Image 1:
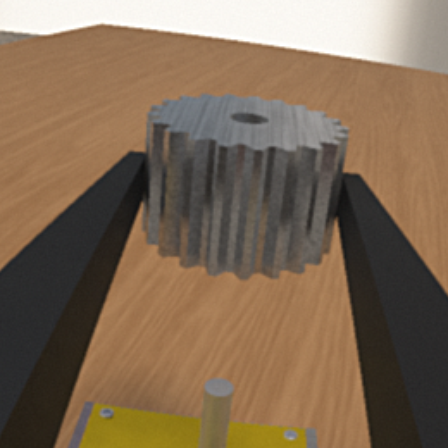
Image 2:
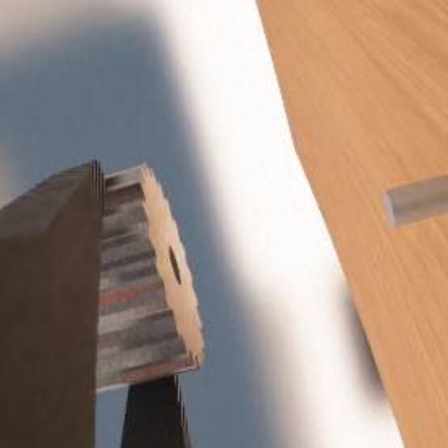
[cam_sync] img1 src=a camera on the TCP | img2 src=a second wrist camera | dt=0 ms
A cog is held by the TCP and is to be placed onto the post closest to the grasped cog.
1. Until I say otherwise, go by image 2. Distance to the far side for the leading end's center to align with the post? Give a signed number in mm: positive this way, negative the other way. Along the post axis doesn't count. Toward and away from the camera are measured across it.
0
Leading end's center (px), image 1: [236, 232]
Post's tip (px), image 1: [219, 387]
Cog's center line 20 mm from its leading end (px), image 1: [247, 135]
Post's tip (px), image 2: [388, 209]
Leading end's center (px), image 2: [174, 265]
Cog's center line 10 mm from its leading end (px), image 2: [121, 279]
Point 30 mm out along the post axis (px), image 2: [223, 252]
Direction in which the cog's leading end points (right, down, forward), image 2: [0.94, -0.26, -0.22]
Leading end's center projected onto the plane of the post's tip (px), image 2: [388, 208]
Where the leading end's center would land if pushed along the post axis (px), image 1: [219, 386]
